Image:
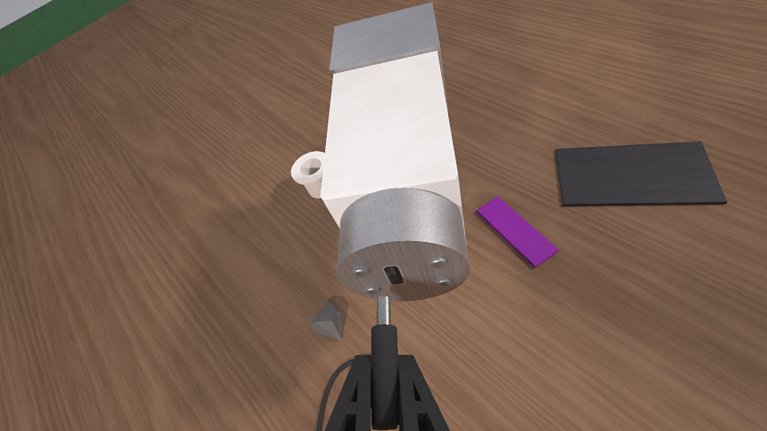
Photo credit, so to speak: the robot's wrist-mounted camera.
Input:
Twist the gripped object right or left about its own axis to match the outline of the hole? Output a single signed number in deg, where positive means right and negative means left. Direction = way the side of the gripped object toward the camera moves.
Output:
-15

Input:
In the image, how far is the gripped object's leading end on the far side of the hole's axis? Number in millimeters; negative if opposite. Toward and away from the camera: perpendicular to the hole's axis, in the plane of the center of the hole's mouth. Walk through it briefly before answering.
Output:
Tip at [383, 304], hole at [394, 275]
Gap along the axis ≈ 9.4 mm
Pushed straight in, it lands at [382, 277]
Its miss has a component of 1.9 px to the far side
Scale that way ≈ 1.33 px/mm
Offset = 1.9 / 1.33 = 1.4 mm
Final answer: +1.4
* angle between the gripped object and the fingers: 29°
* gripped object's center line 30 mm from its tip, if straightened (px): [384, 406]
